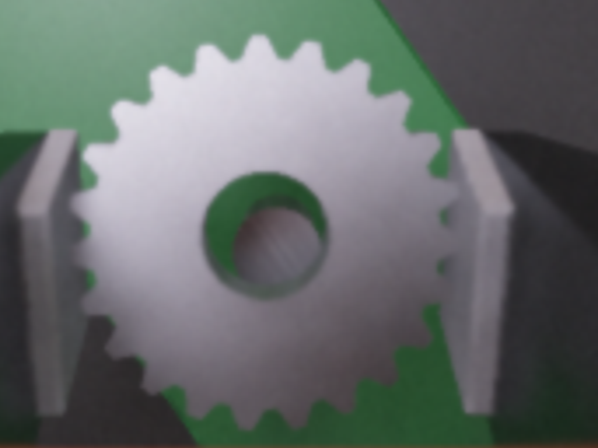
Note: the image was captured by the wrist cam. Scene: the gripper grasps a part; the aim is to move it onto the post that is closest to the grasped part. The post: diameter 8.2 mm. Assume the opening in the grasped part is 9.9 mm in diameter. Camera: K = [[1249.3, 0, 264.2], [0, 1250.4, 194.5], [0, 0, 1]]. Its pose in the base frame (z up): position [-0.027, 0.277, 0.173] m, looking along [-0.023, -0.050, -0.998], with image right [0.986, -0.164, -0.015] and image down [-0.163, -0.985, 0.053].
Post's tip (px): (276, 252)
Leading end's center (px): (265, 225)
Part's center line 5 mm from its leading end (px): (265, 230)
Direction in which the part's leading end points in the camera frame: [0.00, -0.06, 1.00]
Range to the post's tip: 11.4 cm
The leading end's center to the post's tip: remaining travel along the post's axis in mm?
Unclear when looking along the axis: about 5 to 17 mm. A side view would settle it.
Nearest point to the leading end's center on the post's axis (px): (276, 264)
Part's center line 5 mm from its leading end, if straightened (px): (264, 230)
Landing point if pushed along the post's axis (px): (267, 216)
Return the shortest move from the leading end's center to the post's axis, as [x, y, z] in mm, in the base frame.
[0.3, -3.4, 0.0]
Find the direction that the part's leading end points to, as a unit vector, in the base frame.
[-0.01, 0.01, -1.00]
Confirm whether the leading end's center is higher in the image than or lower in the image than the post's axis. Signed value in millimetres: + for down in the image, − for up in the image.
-3.3
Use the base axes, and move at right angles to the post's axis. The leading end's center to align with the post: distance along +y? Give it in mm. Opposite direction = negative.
-3.4
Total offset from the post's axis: 3.4 mm
